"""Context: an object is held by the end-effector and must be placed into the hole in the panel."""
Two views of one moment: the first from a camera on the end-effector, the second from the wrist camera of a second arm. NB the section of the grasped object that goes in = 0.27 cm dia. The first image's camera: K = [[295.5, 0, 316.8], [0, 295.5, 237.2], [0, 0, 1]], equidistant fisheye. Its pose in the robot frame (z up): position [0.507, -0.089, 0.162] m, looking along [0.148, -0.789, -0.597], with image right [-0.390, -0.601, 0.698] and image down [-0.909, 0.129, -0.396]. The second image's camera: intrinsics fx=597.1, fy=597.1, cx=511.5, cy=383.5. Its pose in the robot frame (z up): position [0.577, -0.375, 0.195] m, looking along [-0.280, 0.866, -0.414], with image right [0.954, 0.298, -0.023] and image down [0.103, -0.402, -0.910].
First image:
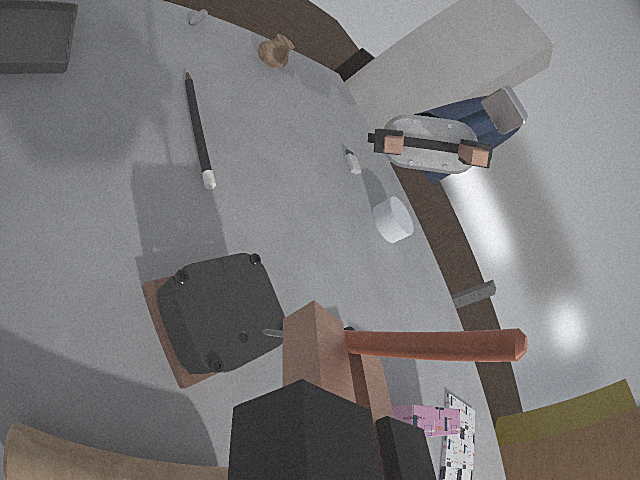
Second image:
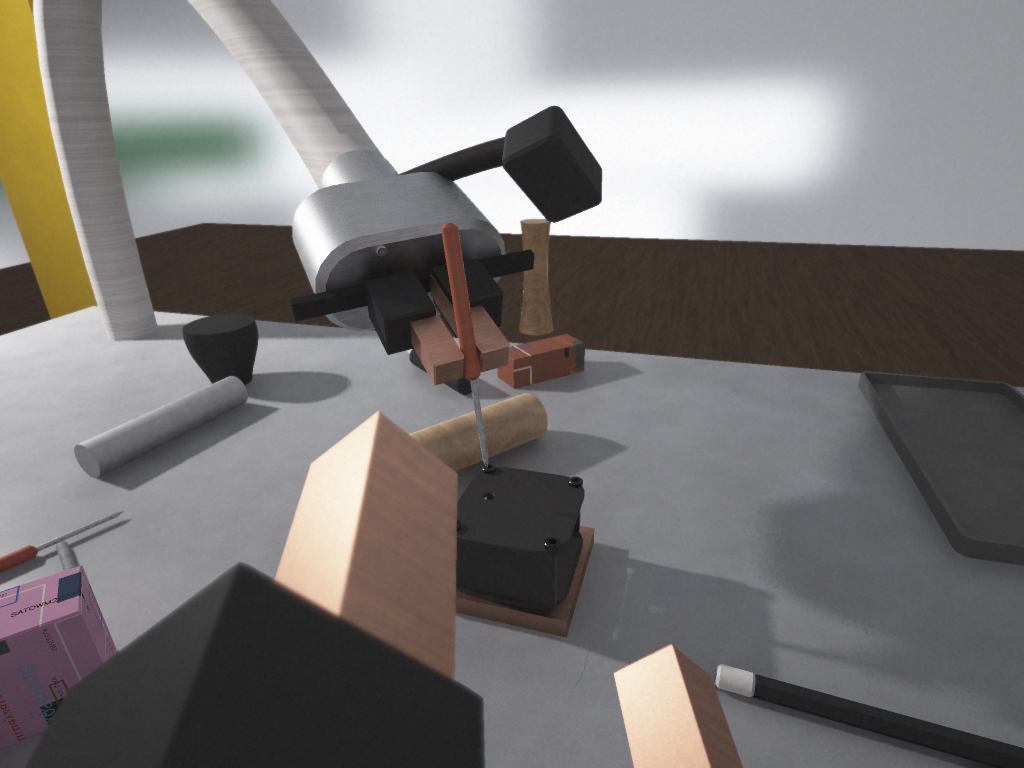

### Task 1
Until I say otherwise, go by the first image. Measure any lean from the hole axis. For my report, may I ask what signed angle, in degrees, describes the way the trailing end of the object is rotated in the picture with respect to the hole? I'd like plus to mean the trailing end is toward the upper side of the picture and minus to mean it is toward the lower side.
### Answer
-12°

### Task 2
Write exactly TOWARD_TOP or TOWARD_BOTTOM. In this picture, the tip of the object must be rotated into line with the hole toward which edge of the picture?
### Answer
TOWARD_BOTTOM

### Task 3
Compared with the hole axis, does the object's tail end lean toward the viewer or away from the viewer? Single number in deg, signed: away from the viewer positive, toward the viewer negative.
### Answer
-10

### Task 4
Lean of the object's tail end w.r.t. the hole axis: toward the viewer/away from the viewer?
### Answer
Toward
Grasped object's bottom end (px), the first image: (262, 331)
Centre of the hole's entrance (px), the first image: (243, 337)
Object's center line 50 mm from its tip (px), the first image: (340, 340)
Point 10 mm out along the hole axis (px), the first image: (254, 333)
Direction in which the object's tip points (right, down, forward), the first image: [-0.63, 0.19, 0.75]
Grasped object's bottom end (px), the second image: (487, 468)
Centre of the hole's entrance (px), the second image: (488, 496)
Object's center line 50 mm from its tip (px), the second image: (469, 356)
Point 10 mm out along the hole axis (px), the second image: (487, 477)
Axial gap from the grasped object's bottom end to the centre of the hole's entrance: 15.1 mm
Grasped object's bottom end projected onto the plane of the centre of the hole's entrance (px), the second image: (488, 497)
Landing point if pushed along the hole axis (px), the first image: (244, 336)
